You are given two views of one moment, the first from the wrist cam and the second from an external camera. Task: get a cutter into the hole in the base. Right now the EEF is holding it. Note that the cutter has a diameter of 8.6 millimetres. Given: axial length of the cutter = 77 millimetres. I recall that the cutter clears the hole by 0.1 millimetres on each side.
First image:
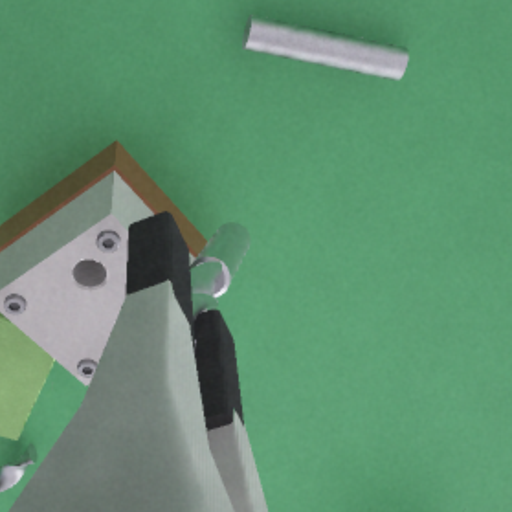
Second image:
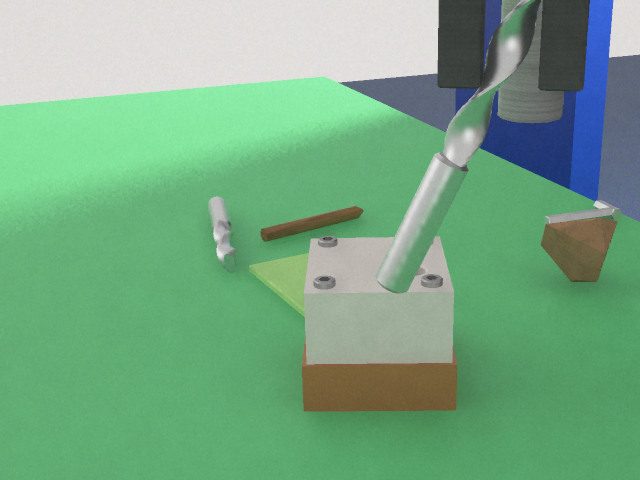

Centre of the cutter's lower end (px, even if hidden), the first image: (232, 239)
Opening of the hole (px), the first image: (89, 274)
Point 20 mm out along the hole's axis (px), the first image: (84, 323)
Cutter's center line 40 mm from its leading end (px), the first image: (203, 286)
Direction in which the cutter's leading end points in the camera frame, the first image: [0.23, -0.30, 0.93]
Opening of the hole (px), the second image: (410, 269)
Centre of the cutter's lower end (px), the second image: (390, 285)
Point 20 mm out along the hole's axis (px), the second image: (410, 202)
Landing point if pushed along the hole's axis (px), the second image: (390, 329)
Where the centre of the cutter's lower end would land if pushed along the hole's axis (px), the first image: (229, 213)
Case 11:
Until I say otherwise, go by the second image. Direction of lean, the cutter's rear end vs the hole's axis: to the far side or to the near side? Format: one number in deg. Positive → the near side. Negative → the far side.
0.6
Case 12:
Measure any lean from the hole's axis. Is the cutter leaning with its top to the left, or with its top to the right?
Top to the right
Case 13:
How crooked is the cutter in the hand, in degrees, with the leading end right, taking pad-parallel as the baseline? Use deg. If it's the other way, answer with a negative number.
-24.0
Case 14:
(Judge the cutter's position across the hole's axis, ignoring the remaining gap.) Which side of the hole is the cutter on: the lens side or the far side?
the lens side
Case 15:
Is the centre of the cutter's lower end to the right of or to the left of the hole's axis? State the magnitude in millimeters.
Left, 5 mm
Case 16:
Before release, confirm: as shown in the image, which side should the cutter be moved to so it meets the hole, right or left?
Right
